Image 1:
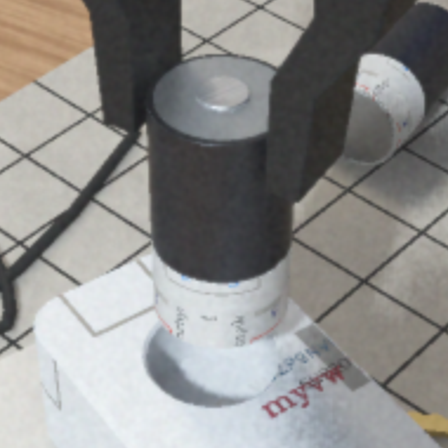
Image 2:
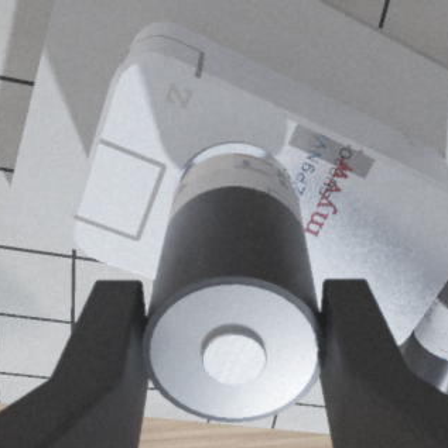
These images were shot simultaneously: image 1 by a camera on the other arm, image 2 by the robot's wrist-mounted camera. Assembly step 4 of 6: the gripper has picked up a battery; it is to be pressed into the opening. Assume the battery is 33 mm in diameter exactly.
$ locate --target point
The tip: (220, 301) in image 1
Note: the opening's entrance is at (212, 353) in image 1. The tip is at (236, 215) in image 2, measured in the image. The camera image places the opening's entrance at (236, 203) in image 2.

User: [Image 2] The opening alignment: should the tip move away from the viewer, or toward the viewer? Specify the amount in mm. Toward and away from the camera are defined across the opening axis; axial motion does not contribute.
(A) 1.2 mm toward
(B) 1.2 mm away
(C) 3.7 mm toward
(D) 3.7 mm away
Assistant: D
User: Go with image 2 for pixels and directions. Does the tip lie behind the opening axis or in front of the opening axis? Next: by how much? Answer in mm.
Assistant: in front, 3.7 mm
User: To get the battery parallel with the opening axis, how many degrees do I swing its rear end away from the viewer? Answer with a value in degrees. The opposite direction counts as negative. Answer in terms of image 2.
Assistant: 1
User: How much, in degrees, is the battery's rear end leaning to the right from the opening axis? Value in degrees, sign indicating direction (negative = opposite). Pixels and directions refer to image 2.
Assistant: -1
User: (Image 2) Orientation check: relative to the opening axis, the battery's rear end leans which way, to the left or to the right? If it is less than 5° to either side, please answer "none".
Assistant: none
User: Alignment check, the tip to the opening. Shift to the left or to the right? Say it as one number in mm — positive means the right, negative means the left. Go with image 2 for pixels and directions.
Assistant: 0.1
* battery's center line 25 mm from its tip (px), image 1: (221, 224)
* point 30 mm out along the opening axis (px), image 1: (214, 267)
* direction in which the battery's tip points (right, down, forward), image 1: [-0.01, 0.69, 0.72]
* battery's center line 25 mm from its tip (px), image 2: (235, 260)
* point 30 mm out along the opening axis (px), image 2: (238, 255)
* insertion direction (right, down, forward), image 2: [-0.09, -0.59, 0.80]
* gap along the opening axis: 15.3 mm
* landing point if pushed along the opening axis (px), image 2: (236, 191)
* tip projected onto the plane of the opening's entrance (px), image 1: (220, 343)
